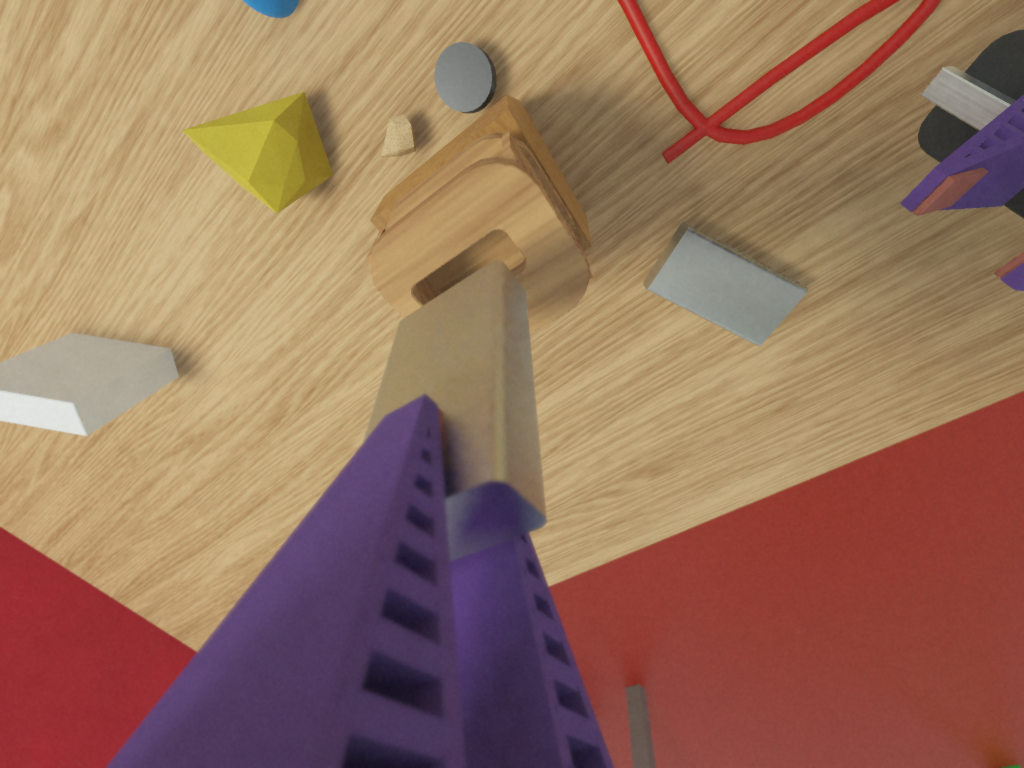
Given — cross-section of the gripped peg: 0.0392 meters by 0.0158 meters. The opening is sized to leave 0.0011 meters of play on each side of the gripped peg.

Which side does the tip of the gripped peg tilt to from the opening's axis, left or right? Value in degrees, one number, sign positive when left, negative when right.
0
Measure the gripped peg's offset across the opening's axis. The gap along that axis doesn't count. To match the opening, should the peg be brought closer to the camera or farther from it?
Farther
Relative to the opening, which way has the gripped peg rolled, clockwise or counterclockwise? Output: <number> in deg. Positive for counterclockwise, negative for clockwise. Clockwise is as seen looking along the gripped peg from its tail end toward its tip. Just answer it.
-1
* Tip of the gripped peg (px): (461,311)
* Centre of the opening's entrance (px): (468,278)
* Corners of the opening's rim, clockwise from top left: (407,290), (501,225), (530,266), (440,324)
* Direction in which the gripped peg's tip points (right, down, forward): [0.00, -0.65, 0.76]
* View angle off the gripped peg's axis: 32 degrees
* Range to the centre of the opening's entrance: 16.6 cm
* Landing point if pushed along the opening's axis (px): (466,267)
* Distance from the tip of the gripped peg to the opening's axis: 4.5 mm
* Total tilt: 0 degrees
